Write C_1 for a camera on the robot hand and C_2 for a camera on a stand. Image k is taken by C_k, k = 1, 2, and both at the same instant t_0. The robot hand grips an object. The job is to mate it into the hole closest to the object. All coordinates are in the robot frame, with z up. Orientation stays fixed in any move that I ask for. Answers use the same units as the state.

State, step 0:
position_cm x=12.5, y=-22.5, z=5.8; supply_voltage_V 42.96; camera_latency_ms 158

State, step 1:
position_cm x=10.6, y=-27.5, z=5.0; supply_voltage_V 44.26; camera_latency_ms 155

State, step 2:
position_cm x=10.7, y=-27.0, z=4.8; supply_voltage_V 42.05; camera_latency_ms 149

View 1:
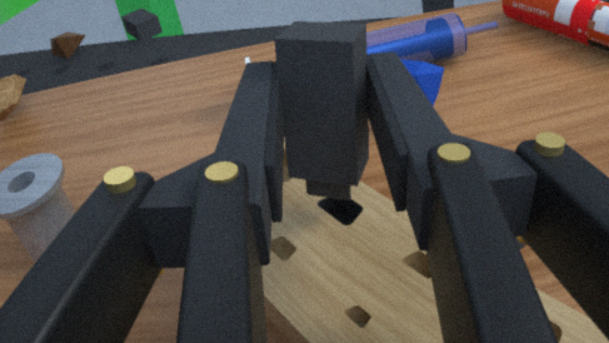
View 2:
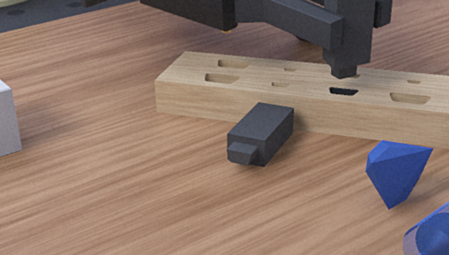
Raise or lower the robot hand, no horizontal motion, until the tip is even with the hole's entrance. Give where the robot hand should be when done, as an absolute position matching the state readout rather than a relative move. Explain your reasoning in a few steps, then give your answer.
Now at x=10.7, y=-27.0, z=4.8
Move by x=0.0, y=0.0, z=-0.7
x: 10.7 + 0.0 = 10.7
y: -27.0 + 0.0 = -27.0
z: 4.8 - 0.7 = 4.1
Final answer: x=10.7, y=-27.0, z=4.1
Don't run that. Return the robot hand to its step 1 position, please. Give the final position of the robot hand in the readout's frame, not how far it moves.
x=10.6, y=-27.5, z=5.0
